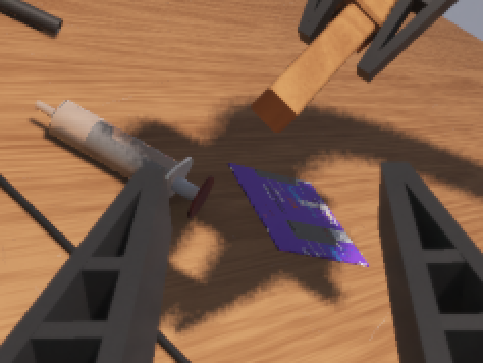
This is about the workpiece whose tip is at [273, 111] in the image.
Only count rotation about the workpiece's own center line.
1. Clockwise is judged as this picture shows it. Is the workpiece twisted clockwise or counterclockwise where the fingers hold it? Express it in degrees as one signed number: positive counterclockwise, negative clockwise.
-17.4
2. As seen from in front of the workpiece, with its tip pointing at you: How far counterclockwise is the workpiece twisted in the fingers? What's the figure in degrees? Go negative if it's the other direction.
-17.4
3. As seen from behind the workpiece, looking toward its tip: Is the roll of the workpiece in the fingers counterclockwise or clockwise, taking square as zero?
counterclockwise
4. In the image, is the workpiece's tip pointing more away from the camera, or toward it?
toward
